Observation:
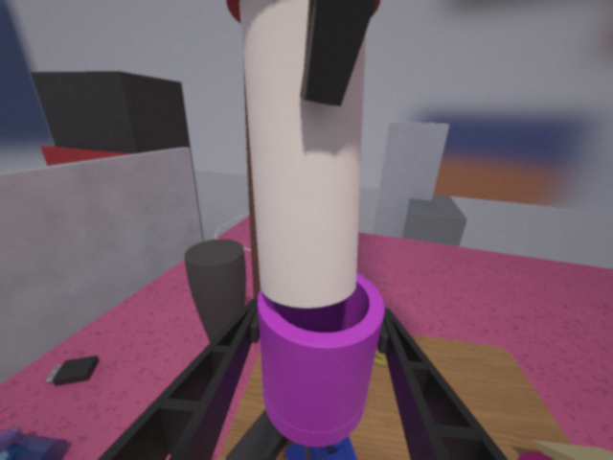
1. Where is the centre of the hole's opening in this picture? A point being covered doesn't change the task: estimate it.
[320, 295]
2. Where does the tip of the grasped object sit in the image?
[308, 283]
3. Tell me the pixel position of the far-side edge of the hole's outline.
[321, 268]
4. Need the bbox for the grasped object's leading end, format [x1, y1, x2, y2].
[265, 266, 350, 307]
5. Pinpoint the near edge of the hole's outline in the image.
[319, 332]
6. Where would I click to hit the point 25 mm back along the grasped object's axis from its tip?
[306, 197]
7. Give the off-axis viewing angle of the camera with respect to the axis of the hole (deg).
51.1
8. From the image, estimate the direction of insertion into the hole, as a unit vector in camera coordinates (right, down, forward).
[-0.03, 0.91, 0.42]
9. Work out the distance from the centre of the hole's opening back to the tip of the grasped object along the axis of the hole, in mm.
3.6
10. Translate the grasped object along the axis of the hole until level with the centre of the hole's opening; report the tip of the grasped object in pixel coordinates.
[307, 294]
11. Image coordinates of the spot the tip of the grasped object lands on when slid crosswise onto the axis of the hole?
[321, 285]
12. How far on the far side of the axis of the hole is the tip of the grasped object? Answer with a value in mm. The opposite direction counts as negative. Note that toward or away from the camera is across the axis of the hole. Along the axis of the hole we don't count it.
0.3
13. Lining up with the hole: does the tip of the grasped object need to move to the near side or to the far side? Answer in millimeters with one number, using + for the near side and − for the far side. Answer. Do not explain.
0.3
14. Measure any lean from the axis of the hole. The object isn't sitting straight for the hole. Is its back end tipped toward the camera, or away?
Away
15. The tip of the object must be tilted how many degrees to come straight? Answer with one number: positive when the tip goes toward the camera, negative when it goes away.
-8.4°
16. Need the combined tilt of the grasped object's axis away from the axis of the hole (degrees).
9.1
